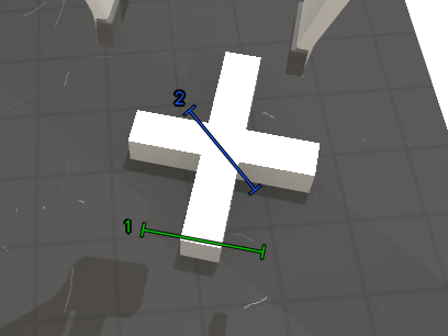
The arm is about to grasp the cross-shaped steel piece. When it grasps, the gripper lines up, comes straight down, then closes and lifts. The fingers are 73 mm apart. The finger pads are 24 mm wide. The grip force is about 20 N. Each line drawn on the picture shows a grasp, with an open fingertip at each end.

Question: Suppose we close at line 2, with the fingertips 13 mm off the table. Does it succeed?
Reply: Yes
